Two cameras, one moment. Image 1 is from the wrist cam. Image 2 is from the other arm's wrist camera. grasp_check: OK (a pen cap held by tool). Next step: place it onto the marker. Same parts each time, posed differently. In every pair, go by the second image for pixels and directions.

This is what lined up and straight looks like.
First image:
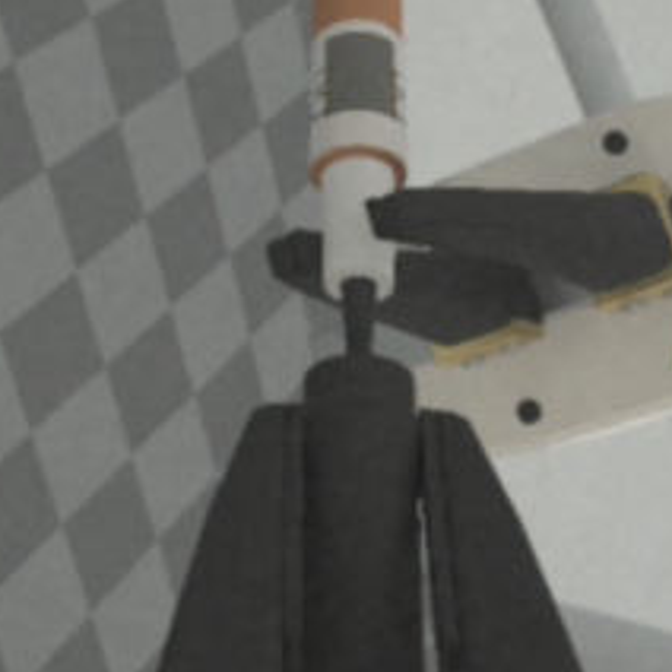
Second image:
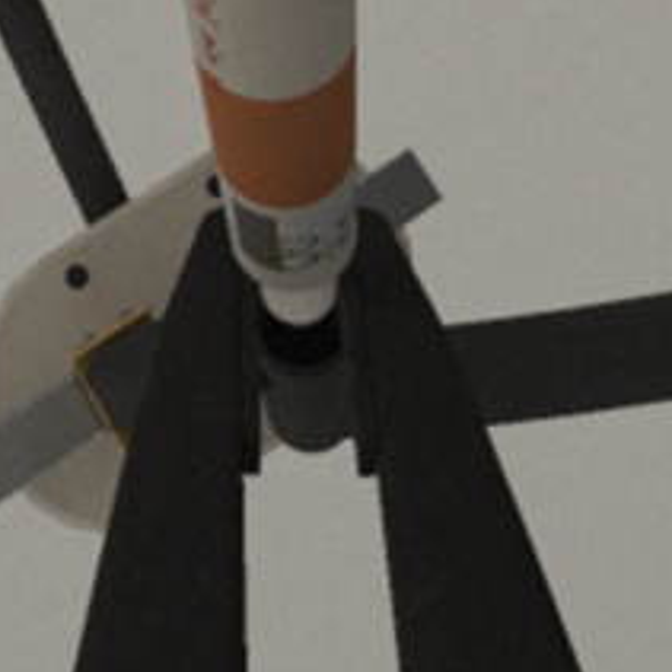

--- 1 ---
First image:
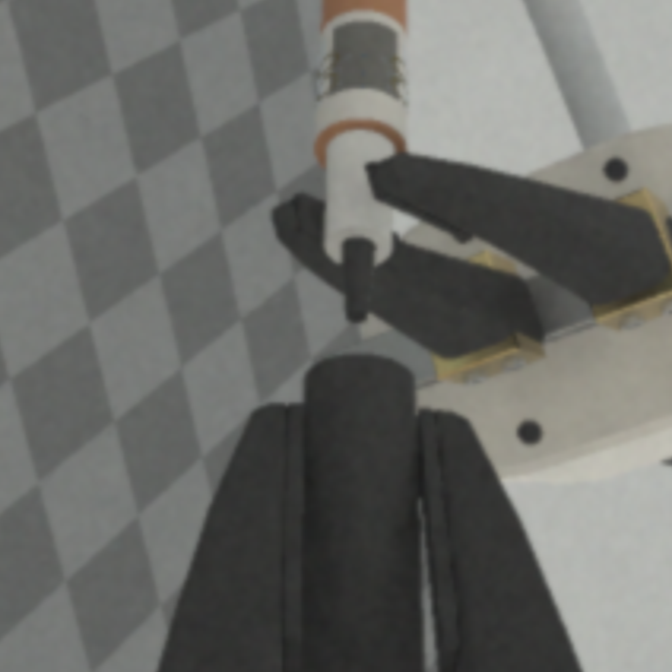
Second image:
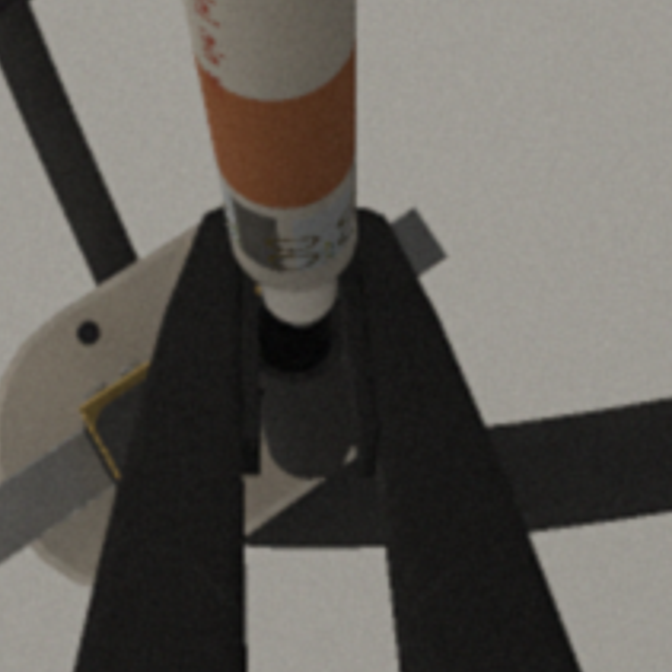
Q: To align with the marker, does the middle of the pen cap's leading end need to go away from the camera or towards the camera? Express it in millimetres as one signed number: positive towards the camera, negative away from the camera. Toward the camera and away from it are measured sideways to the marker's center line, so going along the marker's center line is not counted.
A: 2
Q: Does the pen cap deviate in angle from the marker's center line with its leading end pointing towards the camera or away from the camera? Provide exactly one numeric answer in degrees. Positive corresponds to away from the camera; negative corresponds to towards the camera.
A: 5
